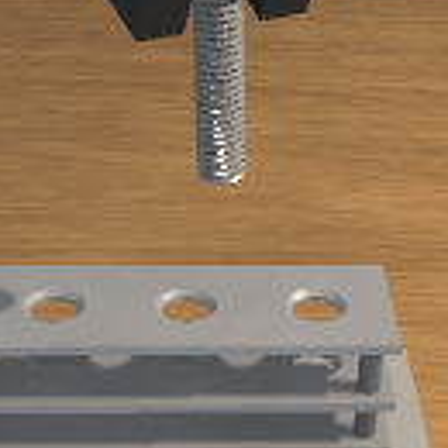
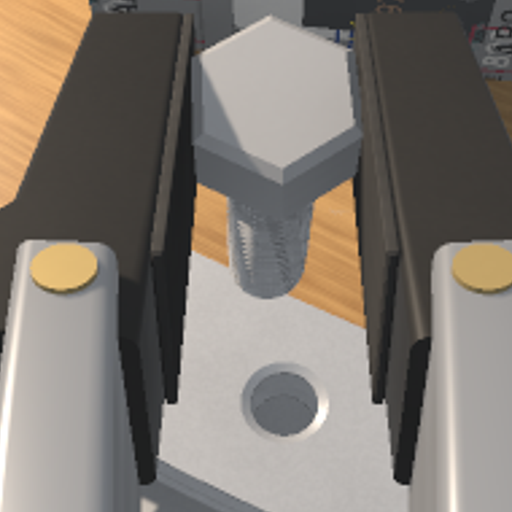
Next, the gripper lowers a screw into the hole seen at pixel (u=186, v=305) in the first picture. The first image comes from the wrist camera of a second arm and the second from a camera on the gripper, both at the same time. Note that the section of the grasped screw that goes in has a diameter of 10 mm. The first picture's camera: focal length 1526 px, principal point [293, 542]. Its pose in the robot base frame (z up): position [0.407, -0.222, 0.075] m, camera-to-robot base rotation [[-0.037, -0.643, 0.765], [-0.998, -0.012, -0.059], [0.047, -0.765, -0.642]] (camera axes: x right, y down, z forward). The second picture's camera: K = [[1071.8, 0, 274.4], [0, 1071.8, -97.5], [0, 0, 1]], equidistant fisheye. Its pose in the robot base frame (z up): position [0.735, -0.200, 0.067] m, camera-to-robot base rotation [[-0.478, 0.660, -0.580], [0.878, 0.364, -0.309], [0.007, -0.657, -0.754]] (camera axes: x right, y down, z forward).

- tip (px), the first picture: [221, 174]
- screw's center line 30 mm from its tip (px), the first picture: [218, 26]
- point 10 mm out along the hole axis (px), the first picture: [186, 264]
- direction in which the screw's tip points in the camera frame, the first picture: [-0.01, 0.78, 0.62]
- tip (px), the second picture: [266, 265]
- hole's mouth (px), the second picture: [284, 402]
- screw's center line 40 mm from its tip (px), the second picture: [274, 129]
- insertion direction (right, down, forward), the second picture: [-0.01, 0.66, 0.75]
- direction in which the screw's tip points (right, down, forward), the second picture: [-0.02, 0.63, 0.78]
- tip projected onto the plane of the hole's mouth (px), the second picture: [266, 344]
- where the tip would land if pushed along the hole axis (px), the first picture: [218, 323]
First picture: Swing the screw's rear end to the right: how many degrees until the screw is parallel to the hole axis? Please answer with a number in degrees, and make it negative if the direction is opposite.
2
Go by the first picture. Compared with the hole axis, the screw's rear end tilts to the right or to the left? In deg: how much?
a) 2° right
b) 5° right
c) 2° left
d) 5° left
c
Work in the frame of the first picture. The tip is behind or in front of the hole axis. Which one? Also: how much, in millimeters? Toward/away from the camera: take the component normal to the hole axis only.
in front, 7 mm
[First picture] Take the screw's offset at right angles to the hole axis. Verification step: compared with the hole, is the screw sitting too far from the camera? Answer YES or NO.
NO
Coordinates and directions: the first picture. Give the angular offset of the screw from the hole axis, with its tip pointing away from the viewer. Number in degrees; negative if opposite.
-1
